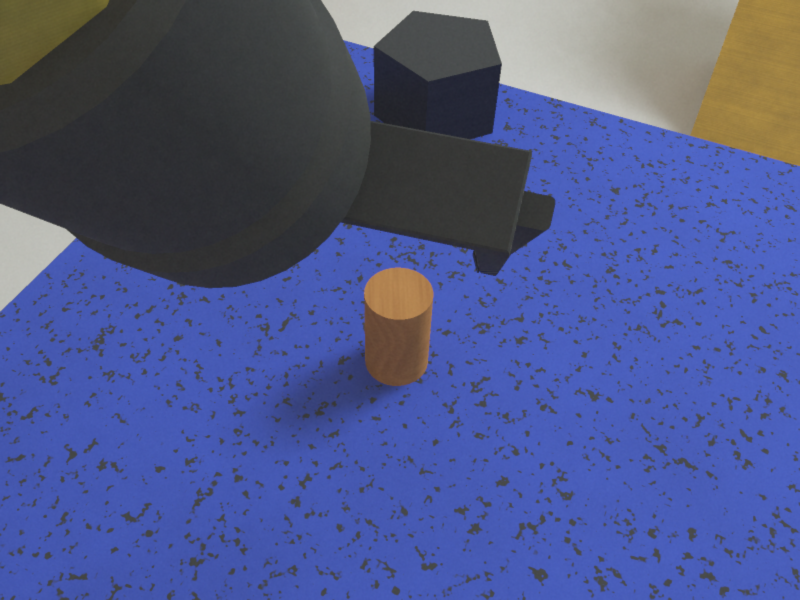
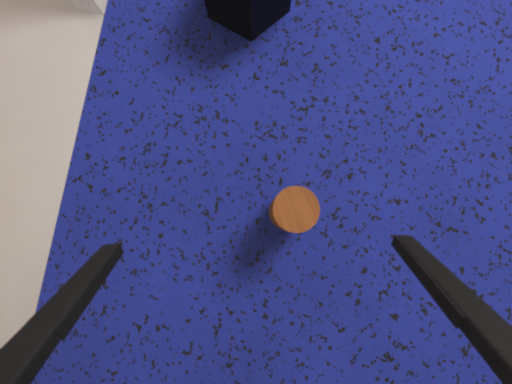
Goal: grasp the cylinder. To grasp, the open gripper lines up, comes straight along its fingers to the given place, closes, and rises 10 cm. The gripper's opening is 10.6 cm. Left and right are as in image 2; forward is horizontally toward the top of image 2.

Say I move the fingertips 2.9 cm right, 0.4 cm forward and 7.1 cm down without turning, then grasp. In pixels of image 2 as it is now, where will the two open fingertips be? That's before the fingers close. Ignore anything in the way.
(222, 229) and (375, 224)

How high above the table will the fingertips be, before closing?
1.2 cm

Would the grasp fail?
Yes
